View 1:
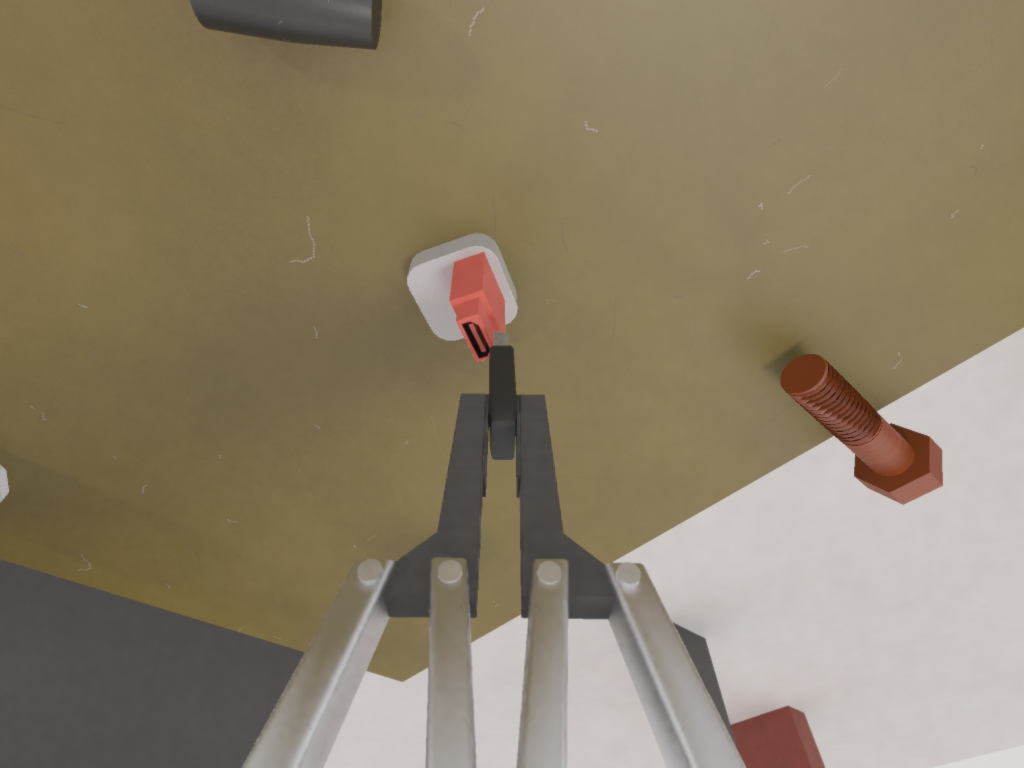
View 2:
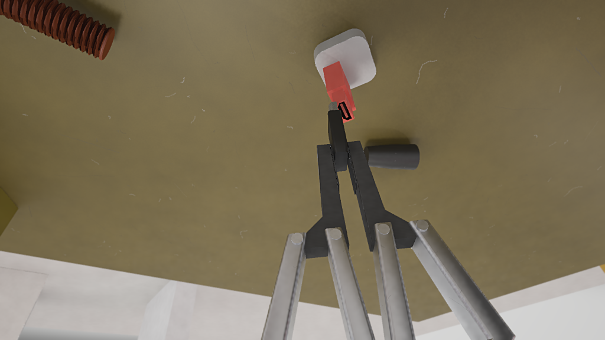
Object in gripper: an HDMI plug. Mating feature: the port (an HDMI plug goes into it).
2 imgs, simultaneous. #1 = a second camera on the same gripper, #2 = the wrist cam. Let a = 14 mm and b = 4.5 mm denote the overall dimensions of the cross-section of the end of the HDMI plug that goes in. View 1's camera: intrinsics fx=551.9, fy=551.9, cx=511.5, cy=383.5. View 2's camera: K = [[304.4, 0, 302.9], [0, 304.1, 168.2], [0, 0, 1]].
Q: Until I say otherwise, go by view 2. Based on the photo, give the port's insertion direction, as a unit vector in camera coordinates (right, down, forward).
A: [-0.06, -0.76, 0.65]
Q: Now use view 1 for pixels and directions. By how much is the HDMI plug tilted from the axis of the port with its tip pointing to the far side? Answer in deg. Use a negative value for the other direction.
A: 0.0
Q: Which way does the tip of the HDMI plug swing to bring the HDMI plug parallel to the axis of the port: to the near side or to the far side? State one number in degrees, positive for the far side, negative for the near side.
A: 0.0
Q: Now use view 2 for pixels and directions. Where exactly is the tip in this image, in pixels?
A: [332, 111]
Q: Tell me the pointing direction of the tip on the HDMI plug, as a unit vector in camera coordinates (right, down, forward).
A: [-0.05, -0.76, 0.65]
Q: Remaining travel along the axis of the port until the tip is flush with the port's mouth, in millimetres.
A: 1.7 mm
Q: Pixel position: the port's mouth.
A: [344, 111]
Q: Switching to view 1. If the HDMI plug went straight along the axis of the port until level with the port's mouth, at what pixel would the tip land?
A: [500, 346]
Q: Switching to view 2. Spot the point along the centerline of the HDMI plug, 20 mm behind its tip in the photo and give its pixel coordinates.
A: [336, 135]
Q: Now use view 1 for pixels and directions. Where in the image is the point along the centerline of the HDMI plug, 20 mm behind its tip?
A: [501, 391]
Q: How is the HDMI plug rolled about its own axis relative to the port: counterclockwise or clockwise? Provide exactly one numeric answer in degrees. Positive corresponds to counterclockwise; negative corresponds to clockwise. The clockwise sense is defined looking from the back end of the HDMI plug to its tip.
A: -21.1
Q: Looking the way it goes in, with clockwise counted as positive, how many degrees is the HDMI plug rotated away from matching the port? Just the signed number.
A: +21.1
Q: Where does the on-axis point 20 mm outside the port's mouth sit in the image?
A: [475, 381]
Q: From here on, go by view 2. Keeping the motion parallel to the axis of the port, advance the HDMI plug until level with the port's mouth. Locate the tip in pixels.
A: [332, 109]
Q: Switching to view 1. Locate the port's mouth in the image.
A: [477, 339]
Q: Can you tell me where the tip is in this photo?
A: [500, 349]
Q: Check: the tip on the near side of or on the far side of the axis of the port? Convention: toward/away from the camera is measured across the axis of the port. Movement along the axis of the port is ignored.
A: Far side
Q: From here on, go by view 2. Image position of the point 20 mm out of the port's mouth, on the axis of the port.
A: [349, 135]
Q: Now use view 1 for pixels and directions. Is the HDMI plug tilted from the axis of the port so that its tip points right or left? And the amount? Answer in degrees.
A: Left, 0.4 degrees
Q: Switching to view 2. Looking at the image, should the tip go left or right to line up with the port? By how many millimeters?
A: Right, 6.7 mm
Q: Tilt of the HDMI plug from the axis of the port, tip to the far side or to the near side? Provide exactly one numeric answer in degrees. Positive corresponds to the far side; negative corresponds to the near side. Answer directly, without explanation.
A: 0.0
